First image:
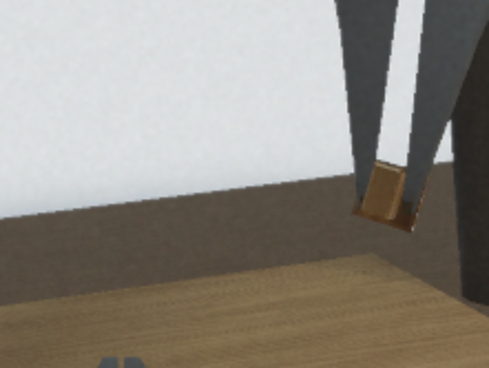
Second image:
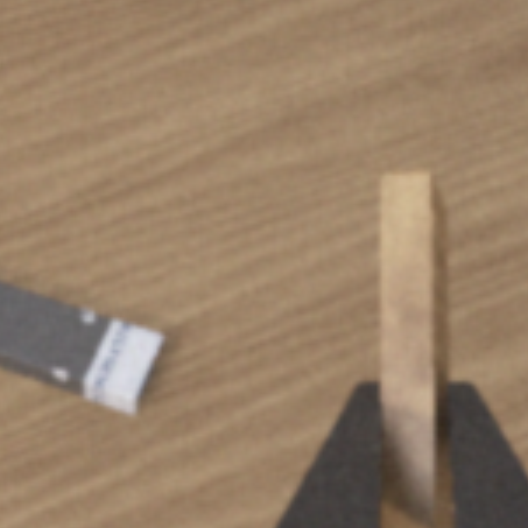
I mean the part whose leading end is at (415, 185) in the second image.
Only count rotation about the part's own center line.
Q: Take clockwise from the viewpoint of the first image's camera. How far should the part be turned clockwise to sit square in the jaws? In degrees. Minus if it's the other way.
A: -11
